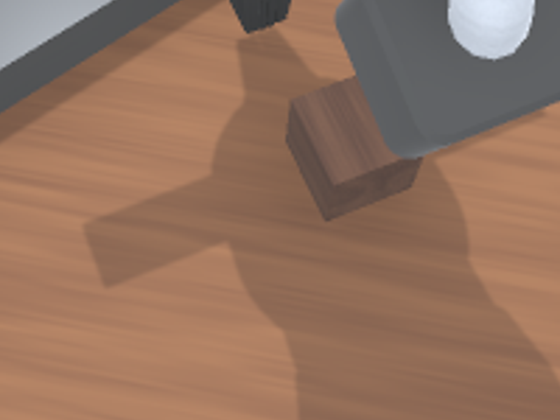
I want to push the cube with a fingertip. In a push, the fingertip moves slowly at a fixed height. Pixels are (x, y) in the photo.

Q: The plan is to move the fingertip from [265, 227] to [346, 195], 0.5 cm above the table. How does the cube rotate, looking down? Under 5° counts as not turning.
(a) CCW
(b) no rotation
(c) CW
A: a
